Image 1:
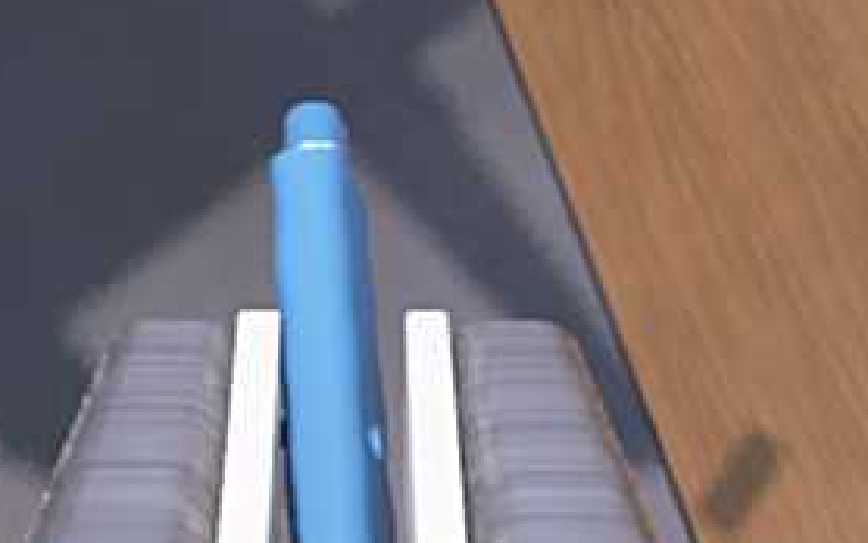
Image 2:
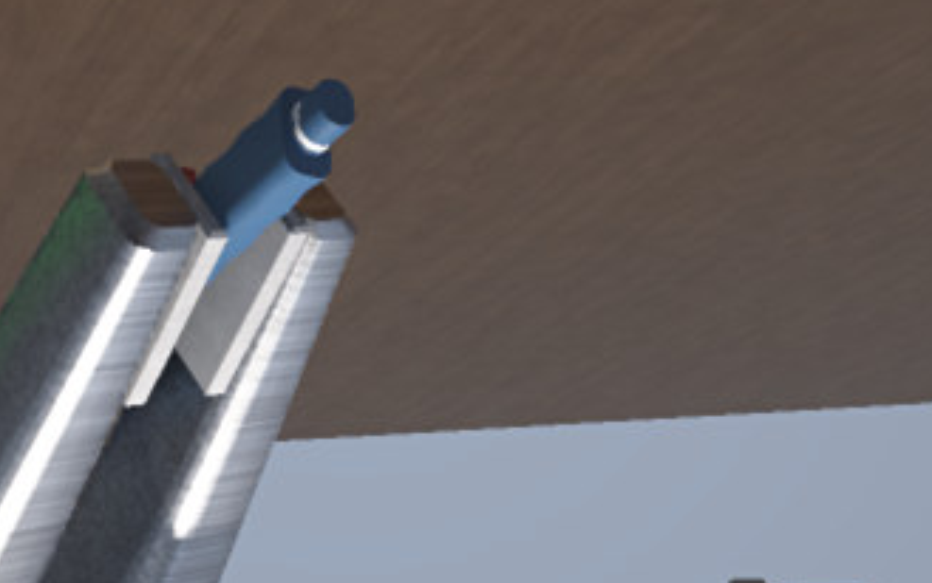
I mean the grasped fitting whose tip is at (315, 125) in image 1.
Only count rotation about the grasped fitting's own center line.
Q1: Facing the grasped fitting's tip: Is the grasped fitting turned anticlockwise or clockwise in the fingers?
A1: clockwise
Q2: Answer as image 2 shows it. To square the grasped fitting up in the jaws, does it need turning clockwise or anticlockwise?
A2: anticlockwise
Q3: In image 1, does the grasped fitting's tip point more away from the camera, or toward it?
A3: away
